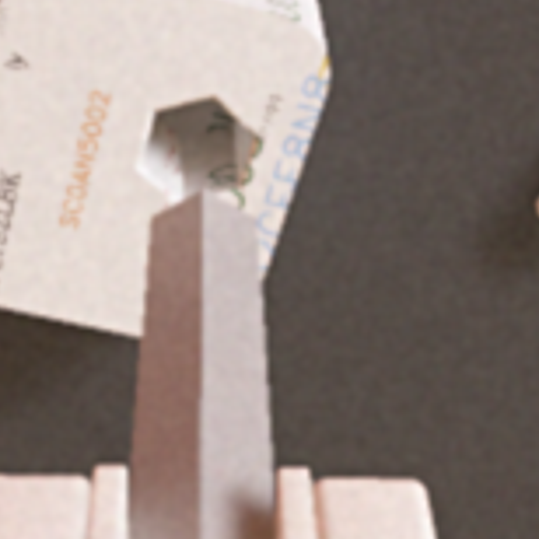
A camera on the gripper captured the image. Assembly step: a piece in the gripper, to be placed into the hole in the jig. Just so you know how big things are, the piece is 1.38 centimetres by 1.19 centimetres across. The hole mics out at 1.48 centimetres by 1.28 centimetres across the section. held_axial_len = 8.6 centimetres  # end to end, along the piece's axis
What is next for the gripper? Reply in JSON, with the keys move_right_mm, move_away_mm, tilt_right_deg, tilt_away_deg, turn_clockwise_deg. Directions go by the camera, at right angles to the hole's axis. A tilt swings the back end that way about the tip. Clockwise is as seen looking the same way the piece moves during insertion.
{"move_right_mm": -0.1, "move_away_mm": 0.2, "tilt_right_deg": 1, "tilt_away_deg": 6, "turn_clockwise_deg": 15}
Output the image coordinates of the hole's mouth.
[197, 152]
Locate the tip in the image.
[203, 246]
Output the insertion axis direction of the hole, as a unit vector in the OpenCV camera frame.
[-0.05, -0.66, 0.75]
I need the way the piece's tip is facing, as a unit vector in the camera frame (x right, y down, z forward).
[-0.02, -0.57, 0.82]
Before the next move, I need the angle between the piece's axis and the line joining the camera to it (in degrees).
24
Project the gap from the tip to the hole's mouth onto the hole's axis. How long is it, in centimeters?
2.28 cm
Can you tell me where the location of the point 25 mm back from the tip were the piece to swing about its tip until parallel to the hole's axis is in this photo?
[209, 374]
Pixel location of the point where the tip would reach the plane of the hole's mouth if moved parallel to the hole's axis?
[198, 150]
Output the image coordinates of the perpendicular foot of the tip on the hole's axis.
[202, 248]
